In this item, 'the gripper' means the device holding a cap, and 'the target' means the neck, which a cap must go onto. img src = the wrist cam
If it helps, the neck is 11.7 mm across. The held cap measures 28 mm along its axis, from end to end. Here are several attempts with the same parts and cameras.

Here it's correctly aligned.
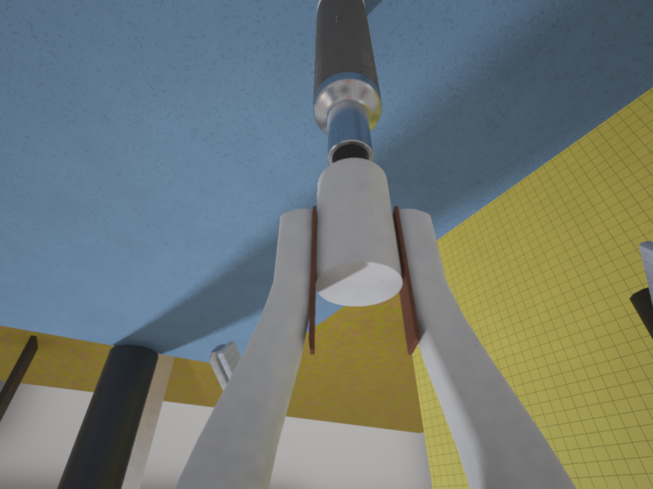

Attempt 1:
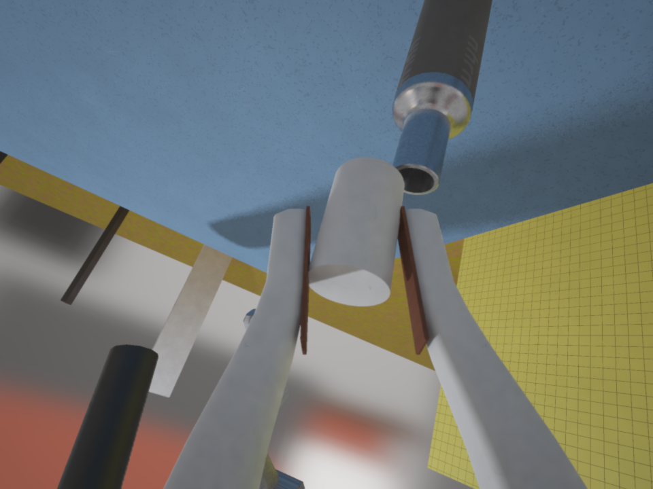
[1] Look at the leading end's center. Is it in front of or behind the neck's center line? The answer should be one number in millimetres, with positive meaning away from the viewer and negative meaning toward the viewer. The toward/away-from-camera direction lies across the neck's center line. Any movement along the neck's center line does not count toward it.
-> 0.2

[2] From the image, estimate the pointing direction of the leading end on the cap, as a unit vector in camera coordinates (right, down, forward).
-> [0.22, -0.81, 0.54]

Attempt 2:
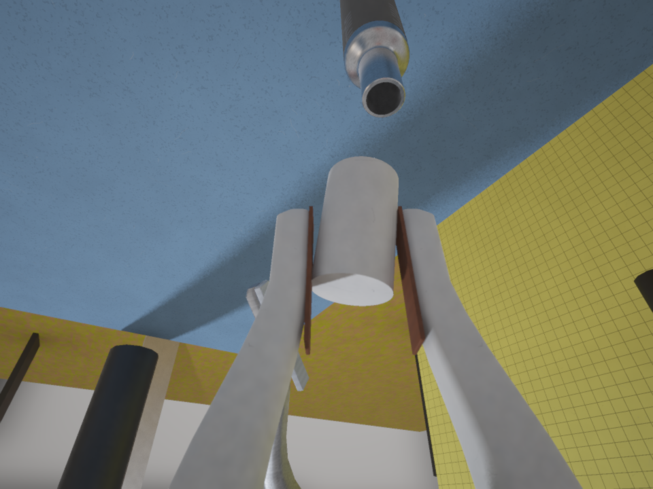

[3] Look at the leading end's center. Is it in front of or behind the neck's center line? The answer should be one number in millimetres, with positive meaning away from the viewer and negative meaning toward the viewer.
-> 3.2

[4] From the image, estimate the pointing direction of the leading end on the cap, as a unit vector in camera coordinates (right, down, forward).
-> [0.14, -0.87, 0.48]

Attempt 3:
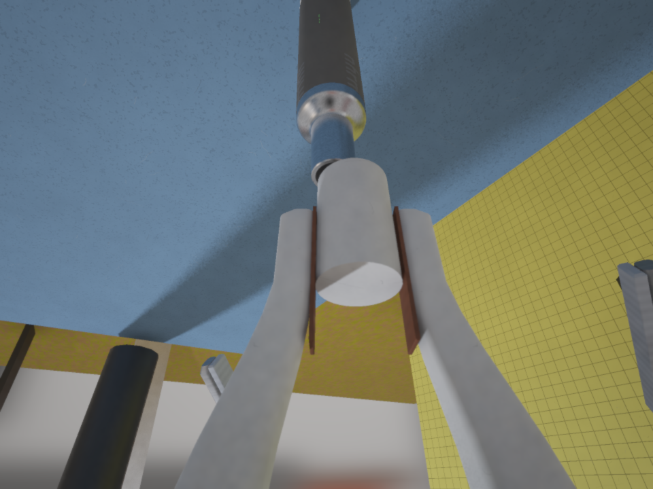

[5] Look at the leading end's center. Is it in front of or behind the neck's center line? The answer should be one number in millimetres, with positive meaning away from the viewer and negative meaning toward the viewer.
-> -1.9

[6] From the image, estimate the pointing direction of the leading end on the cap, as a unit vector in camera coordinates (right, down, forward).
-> [0.00, -0.80, 0.61]

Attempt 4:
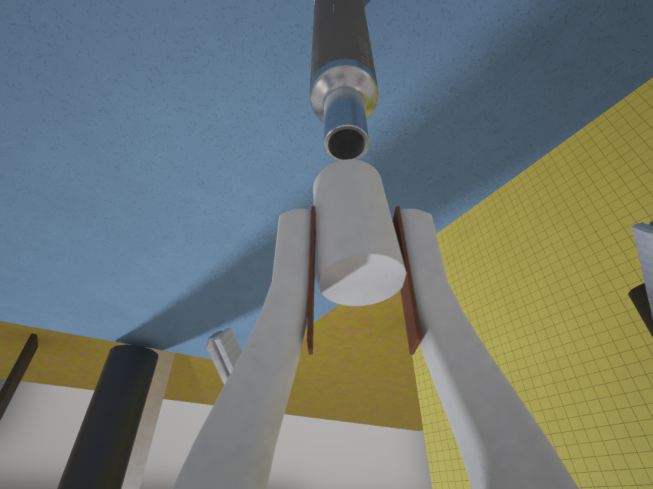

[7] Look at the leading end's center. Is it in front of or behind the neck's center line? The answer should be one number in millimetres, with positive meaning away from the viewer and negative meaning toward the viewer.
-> 2.8

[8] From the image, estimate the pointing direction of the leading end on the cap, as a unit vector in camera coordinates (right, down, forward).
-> [-0.06, -0.74, 0.67]

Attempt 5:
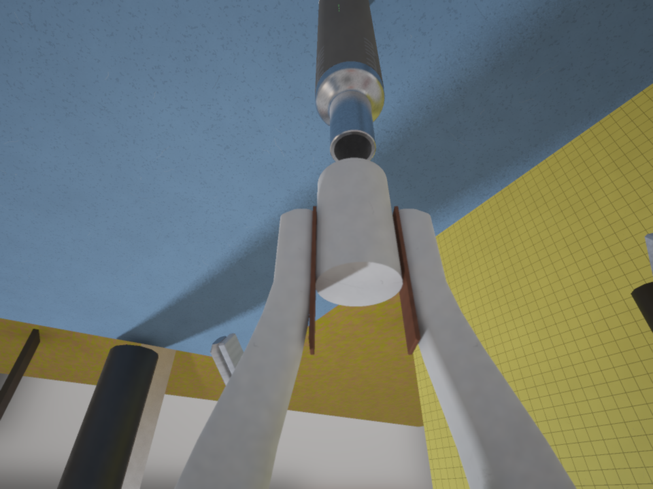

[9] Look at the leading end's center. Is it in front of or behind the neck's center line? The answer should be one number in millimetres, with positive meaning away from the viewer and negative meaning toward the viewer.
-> 1.9

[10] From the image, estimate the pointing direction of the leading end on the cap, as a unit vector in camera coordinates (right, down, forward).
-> [0.00, -0.80, 0.61]

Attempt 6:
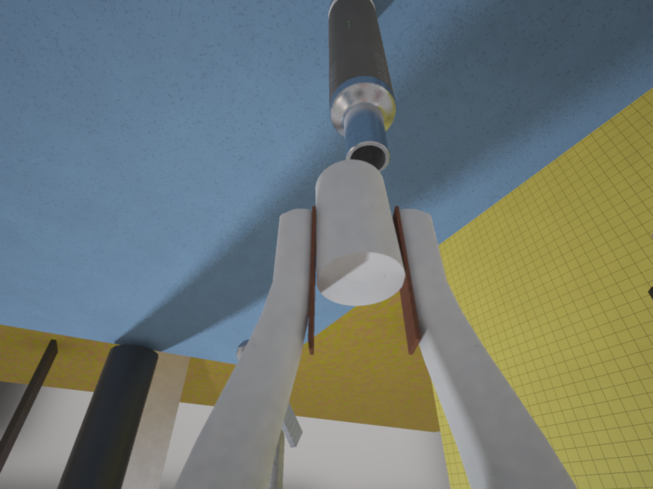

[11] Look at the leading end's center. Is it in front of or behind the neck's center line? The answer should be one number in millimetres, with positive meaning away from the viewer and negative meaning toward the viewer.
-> -2.4

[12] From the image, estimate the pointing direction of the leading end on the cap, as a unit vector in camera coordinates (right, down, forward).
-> [-0.03, -0.73, 0.68]

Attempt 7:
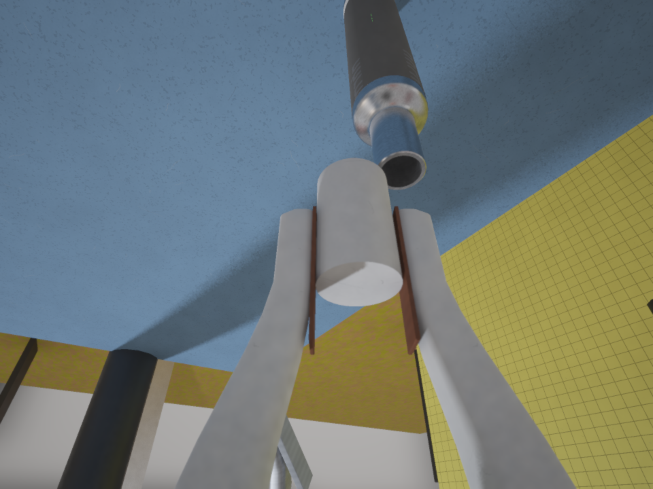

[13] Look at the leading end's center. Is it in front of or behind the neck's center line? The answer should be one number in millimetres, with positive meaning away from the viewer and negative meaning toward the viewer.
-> 1.4

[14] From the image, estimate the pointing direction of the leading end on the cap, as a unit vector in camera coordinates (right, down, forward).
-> [0.00, -0.79, 0.61]
